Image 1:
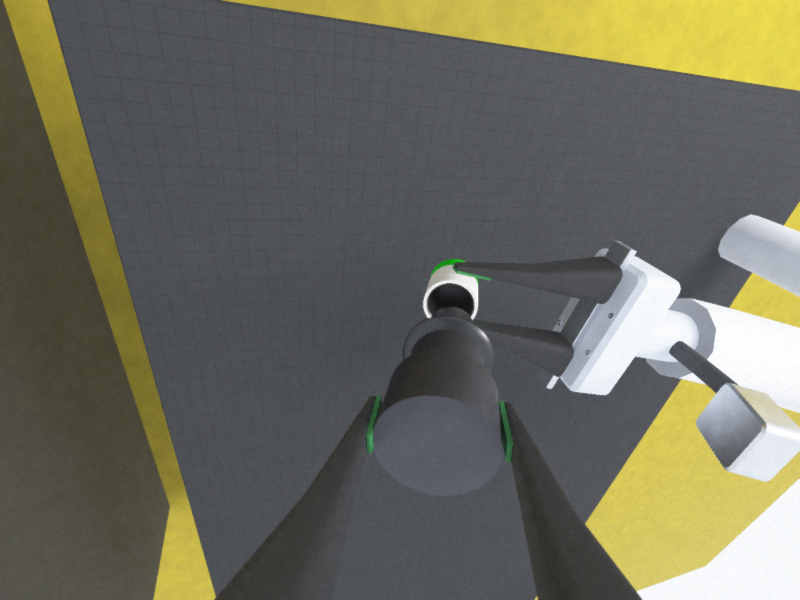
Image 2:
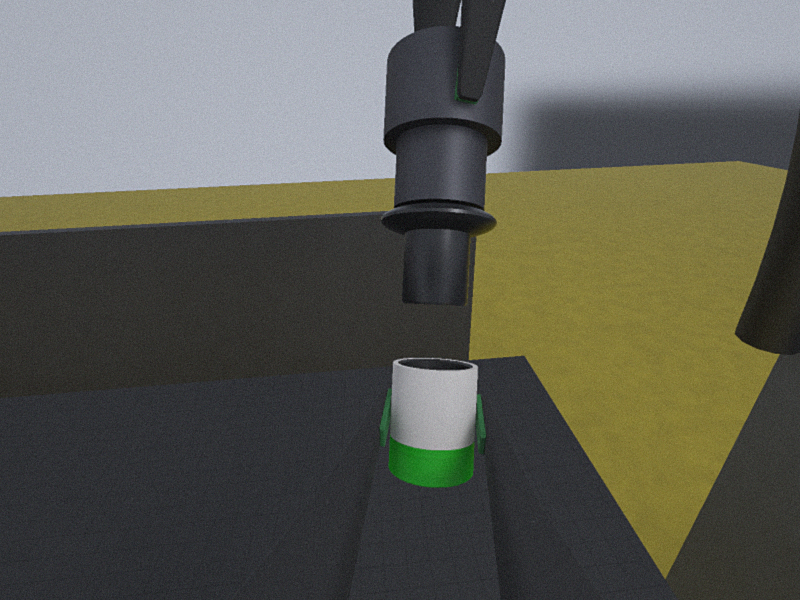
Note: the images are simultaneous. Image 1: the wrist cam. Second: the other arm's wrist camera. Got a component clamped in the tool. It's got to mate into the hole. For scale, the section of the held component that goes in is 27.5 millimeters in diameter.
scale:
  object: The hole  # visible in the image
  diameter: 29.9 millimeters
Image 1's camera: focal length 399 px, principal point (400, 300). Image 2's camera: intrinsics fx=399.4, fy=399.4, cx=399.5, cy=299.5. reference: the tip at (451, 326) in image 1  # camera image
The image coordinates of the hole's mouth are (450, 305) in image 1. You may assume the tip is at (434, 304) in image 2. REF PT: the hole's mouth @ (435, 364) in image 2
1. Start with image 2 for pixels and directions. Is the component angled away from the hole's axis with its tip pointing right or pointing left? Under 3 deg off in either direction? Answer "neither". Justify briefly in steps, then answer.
Tip at (434, 304)
50 mm back along its center line: (439, 185)
If it were straight, that would be at (439, 185)
The difference has a component of 0.2 px right
At about 2.39 px/mm, that's 0.2 / 2.39 = 0.1 mm
Its rear end leans asin(0.1 / 50) = 0° that way
Answer: neither
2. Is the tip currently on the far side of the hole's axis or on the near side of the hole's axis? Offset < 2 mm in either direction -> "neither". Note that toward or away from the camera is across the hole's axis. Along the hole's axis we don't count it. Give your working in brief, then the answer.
Image 2: tip at (434, 304), hole at (435, 364)
Image 1: tip at (451, 326), hole at (450, 305)
Let g be the gap along the axis, d the offset away from image 2's camera, and s the offset to the right in image 2
s ≈ -1.5 mm
In image 2 it looks 24.6 mm out along the axis: 0.99 g + 0.15 d = 24.6
In image 1 it looks 2.5 mm across the axis (right is positive): -0.98 d + 0.22 s = 2.5
Solving: g = 25.3 mm, d = -2.9 mm
Answer: near side
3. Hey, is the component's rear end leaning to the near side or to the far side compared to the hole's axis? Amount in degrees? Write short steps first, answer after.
Tip at (434, 304)
50 mm back along its center line: (439, 185)
If it were straight, that would be at (439, 185)
The difference has a component of 0.0 px to the near side
At about 0.7 px/mm, that's 0.0 / 0.7 = 0.0 mm
Its rear end leans asin(0.0 / 50) = 0° that way
Answer: 0 deg
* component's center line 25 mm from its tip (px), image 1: (448, 347)
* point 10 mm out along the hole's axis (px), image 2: (436, 340)
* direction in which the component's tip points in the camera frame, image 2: [-0.05, 1.00, 0.00]
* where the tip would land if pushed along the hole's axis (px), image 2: (431, 364)
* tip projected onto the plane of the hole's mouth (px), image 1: (453, 308)
